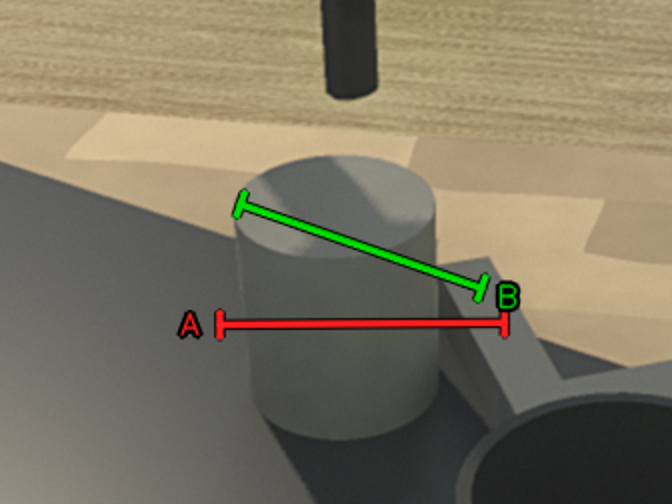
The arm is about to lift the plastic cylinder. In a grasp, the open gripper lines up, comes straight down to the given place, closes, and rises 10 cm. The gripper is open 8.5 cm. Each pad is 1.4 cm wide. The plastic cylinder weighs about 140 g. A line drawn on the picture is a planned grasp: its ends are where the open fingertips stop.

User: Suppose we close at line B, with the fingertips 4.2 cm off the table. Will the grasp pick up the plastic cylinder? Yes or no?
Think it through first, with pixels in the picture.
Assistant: Open fingertips: (240, 204) and (481, 288)
Way in: clear.
The fingers overlap it by 1.9 cm from their tips.
Width at the pads: 5.3 cm
Once gripped, the pads press on it about 15° from head-on.
Weight: about 140 g
Center of mass: (340, 296), 1.1 cm horizontally from the middle of where it's gripped
The pads can hold that.
Answer: Yes
